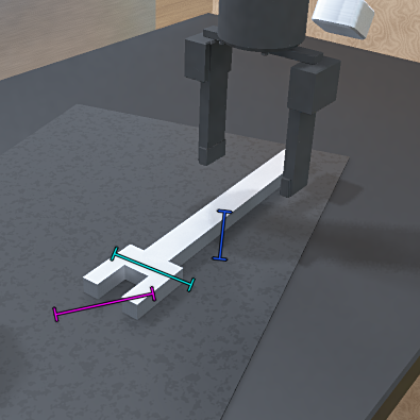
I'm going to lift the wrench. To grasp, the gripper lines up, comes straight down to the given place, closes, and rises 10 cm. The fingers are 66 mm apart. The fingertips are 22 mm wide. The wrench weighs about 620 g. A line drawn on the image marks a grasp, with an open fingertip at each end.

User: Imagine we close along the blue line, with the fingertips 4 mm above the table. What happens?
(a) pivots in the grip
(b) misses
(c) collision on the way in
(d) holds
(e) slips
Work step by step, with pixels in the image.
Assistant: Open fingertips: [219, 258] and [224, 211]
Way in: a finger hits the wrench at [240, 202].
Answer: c
